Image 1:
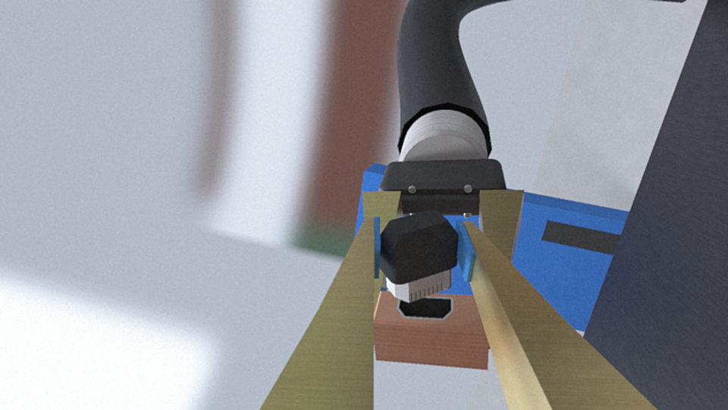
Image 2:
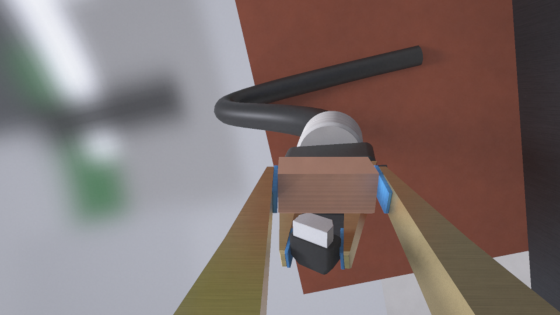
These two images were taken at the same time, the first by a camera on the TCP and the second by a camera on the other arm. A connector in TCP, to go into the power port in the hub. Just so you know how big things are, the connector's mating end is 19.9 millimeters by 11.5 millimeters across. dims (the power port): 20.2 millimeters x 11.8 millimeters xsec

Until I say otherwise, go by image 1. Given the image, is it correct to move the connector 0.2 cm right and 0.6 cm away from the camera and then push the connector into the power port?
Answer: Not yet. Turn the connector 34° clockwise, as seen from its rear end. Then make that move, and slide it straight in.
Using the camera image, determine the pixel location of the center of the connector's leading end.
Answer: (418, 287)
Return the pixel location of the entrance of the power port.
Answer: (424, 307)
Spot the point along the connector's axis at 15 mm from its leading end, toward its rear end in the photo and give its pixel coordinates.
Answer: (418, 253)
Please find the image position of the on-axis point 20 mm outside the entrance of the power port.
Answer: (422, 264)
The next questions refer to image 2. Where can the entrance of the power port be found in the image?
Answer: (319, 203)
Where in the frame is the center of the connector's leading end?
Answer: (314, 221)
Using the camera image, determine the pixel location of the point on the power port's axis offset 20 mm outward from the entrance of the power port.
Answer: (318, 238)
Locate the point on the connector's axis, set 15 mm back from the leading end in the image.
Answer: (315, 244)
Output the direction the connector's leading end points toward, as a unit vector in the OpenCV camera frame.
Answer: [-0.05, -0.93, -0.37]
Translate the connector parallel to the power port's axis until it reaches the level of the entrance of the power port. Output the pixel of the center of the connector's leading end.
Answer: (315, 196)
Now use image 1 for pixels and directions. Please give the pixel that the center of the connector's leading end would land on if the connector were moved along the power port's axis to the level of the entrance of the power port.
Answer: (420, 318)
